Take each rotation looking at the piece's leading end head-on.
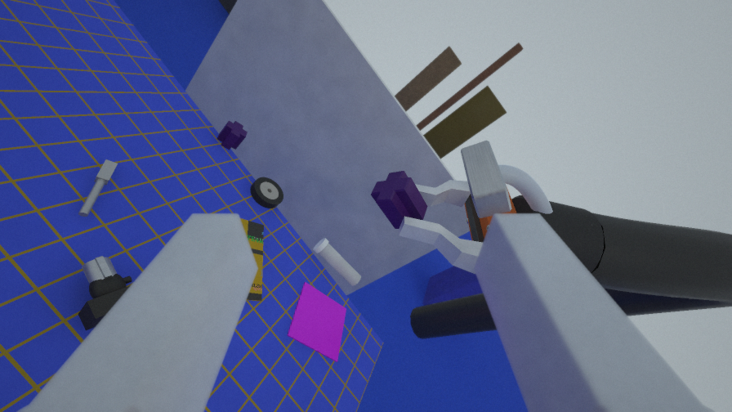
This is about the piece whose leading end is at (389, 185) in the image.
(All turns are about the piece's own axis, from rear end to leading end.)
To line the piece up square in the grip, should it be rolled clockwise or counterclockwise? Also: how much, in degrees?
counterclockwise, 18.2°
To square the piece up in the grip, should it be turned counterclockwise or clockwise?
counterclockwise
